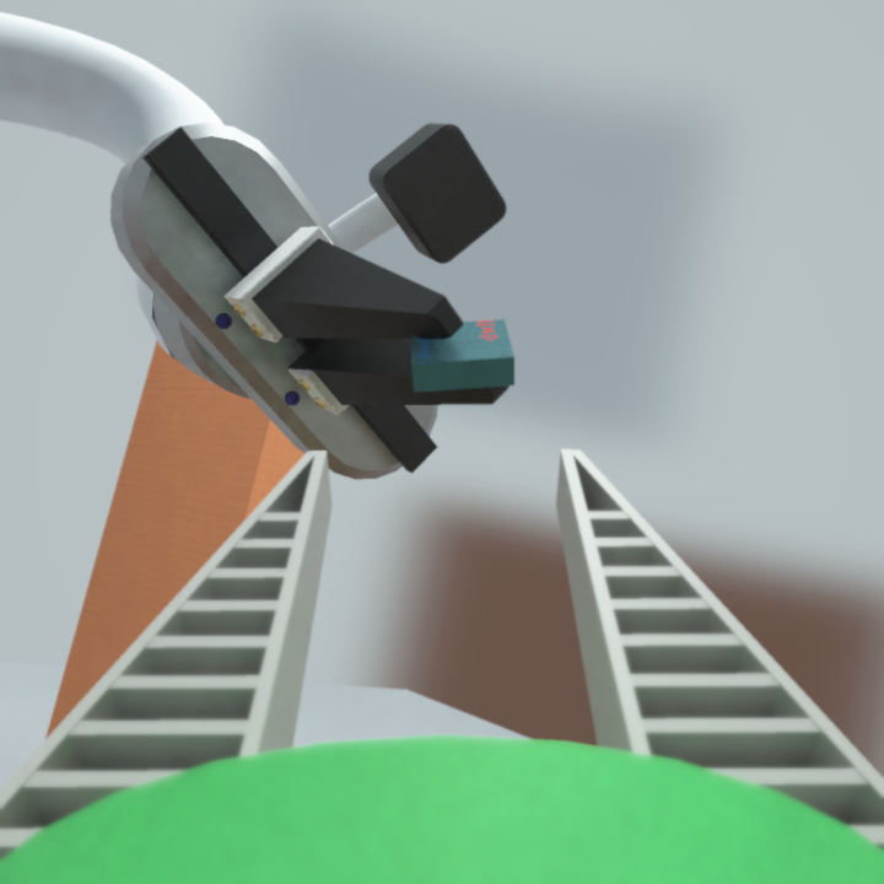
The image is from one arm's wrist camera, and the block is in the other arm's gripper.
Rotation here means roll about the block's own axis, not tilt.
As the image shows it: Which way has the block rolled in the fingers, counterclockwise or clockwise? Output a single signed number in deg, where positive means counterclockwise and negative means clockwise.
-30

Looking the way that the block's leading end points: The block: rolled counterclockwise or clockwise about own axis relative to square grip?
counterclockwise

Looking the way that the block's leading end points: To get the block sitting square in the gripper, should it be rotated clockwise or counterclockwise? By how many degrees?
clockwise, 30°

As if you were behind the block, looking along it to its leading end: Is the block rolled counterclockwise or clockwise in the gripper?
counterclockwise
